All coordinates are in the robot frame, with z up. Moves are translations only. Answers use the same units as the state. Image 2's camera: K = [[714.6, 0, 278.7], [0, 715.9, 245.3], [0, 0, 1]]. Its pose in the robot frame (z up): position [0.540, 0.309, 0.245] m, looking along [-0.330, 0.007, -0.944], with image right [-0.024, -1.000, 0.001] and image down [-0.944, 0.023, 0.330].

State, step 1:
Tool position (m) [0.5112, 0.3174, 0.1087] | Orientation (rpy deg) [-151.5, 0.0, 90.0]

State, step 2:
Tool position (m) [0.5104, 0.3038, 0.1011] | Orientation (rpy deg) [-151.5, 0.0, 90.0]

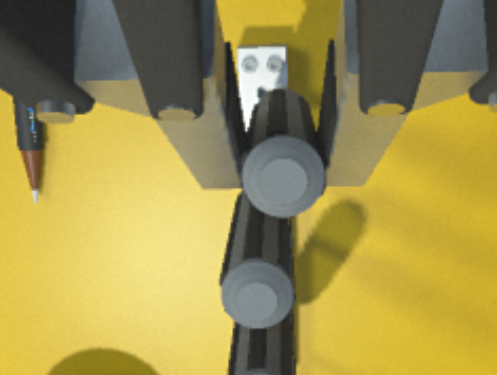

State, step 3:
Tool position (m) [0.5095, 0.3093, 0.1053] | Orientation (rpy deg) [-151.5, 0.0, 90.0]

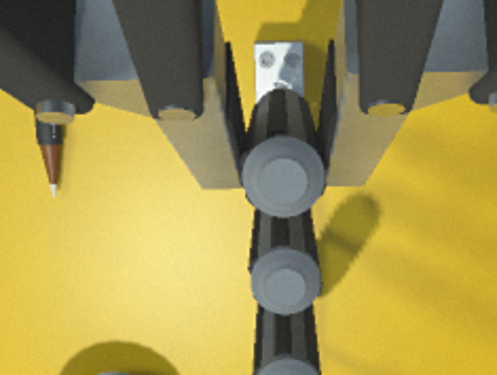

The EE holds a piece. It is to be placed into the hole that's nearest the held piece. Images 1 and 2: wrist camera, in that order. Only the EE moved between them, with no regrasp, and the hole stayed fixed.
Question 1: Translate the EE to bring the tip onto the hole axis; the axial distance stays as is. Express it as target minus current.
[0.0000, 0.0000, 0.0000]
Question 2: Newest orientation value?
[-151.5, 0.0, 90.0]
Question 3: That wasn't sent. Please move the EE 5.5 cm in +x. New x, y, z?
[0.5645, 0.3093, 0.1053]
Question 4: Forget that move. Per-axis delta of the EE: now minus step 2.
[-0.0009, 0.0055, 0.0042]
